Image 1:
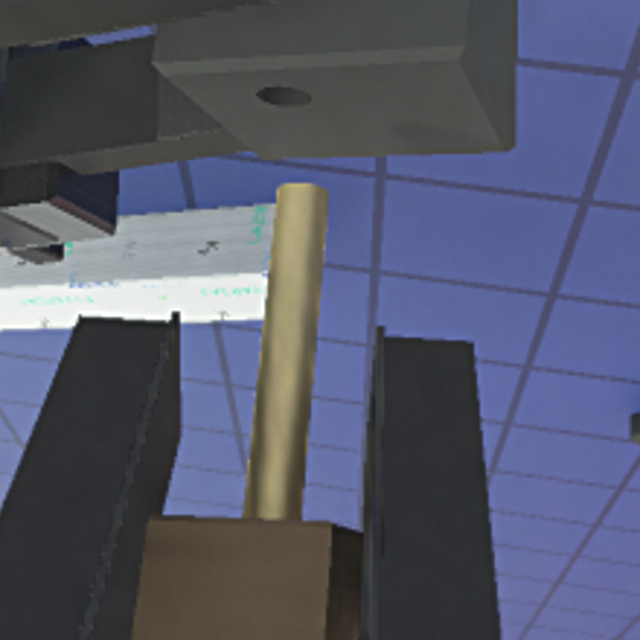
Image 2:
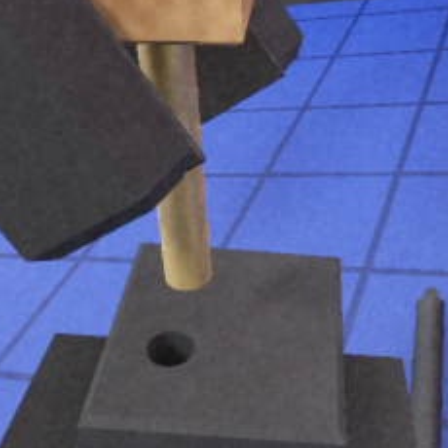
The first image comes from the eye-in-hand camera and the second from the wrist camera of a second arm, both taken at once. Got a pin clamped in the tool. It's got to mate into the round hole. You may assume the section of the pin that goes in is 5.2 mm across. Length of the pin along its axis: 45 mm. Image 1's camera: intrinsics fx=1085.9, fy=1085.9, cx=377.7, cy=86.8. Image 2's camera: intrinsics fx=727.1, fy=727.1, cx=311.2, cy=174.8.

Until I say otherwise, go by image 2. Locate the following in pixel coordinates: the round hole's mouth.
(170, 348)

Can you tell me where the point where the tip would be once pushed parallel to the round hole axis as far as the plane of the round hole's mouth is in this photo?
(189, 335)

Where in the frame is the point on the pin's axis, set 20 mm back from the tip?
(172, 117)

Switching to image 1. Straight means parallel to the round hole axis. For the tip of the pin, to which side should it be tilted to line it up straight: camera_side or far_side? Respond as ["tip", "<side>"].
["tip", "camera_side"]

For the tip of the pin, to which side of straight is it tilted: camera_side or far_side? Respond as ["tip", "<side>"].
["tip", "far_side"]

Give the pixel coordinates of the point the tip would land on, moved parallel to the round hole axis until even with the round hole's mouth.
(311, 102)

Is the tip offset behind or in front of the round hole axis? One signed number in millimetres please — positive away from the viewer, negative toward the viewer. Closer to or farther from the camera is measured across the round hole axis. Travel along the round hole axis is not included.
0.9

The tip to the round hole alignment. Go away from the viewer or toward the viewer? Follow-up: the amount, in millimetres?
0.9 mm toward

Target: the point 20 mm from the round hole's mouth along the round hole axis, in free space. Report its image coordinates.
(264, 294)

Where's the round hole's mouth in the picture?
(284, 96)

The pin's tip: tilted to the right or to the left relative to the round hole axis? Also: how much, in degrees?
1° right

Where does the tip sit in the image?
(303, 192)

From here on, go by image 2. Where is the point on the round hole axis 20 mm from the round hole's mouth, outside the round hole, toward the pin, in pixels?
(167, 211)

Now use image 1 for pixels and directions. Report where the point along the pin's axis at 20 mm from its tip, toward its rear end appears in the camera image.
(283, 399)

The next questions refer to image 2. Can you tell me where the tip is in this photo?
(188, 275)
